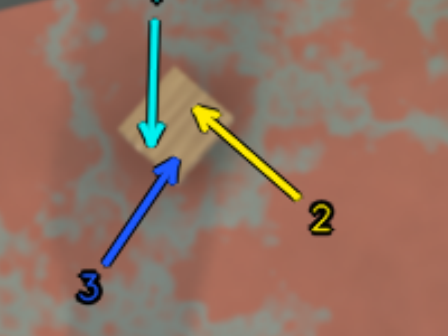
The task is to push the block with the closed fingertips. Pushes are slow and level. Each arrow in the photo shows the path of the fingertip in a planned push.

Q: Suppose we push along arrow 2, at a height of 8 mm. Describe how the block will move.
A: It slides, and turns counterclockwise by about 40° (seen from above).
